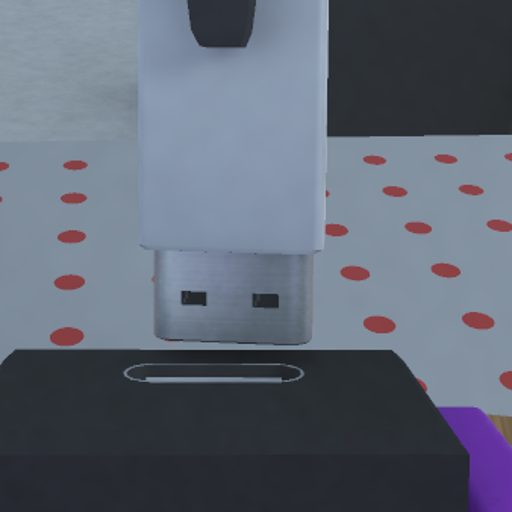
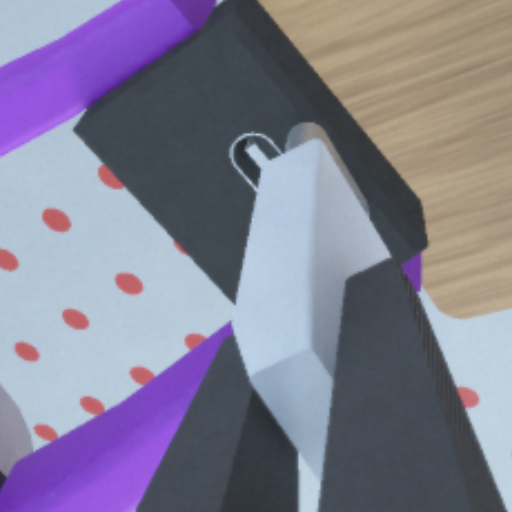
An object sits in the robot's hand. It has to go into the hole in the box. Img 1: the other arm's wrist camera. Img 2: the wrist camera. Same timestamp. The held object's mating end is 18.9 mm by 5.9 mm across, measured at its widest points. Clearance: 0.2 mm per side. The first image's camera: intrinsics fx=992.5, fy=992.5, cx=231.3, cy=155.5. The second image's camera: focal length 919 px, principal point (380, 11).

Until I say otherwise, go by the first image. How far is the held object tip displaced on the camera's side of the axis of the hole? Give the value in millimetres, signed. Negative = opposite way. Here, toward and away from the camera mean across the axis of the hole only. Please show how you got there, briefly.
The first image: tip at (232, 337), hole at (214, 372)
The second image: tip at (328, 174), hole at (280, 185)
Let g be the gap along the axis, d the offset away from the first image's camera, and s the offset to the right in the first image
s ≈ 2.0 mm
In the first image it looks 4.1 mm out along the axis: 0.96 g + 0.29 d = 4.1
In the second image it looks -2.4 mm out along the axis: 0.47 g - 0.62 d + 0.63 s = -2.4
Solving: g = 2.0 mm, d = 7.4 mm
Answer: -7.4
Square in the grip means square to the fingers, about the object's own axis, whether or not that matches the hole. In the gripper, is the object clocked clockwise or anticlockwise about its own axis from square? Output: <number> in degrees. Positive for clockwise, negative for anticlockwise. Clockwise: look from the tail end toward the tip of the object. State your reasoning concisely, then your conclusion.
Across its tip, its midline runs from (154, 334) to (311, 340)
Square in the fingers, that would run from (154, 334) to (311, 340)
So it's rolled about 0°
Answer: 0
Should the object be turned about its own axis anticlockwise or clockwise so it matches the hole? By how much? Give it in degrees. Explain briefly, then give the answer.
Across its tip, its midline runs from (154, 334) to (311, 340)
Matched to the hole, that would run from (153, 337) to (310, 337)
So it's rolled about 9° clockwise
Answer: 9° anticlockwise
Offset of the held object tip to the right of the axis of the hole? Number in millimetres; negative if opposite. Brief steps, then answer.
Tip at (232, 337), hole at (214, 372)
Gap along the axis ≈ 2.0 mm
Pushed straight in, it lands at (232, 354)
Its miss has a component of 17.9 px to the right
Scale that way ≈ 8.72 px/mm
Offset = 17.9 / 8.72 = 2.1 mm
Answer: 2.1
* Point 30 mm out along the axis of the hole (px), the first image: (216, 101)
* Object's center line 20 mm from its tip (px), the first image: (233, 168)
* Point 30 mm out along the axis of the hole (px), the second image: (263, 302)
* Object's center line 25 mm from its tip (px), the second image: (325, 268)
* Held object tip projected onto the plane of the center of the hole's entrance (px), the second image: (328, 168)
